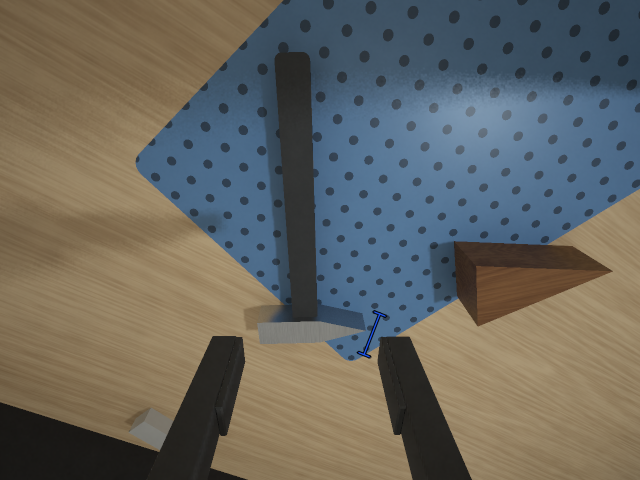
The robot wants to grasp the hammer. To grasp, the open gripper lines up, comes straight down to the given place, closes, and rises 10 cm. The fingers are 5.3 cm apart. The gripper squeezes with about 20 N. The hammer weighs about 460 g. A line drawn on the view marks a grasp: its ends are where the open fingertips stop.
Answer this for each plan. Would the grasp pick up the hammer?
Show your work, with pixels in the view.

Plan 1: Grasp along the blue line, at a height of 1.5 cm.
Open fingertips: (364, 354) and (379, 314)
Way in: clear.
Between the pads: nothing. They close 0.5 cm to the side of it.
Answer: No.
